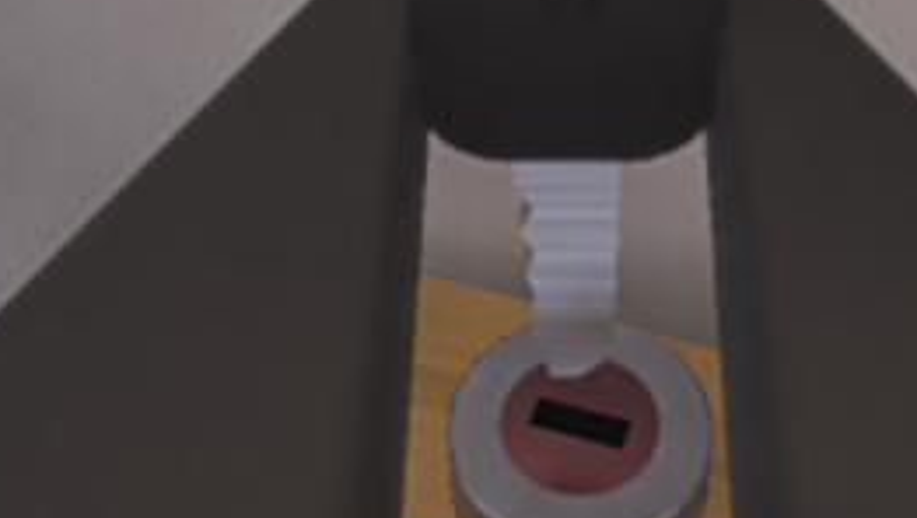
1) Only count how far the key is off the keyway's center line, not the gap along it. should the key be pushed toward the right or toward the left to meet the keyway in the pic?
toward the right

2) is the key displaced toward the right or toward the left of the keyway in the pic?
toward the left

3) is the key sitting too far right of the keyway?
no

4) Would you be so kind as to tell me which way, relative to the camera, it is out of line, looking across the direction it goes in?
Toward the camera

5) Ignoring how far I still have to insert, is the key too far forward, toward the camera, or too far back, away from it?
It's too far forward.

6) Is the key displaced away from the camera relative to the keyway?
No

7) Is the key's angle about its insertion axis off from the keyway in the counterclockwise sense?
Yes.
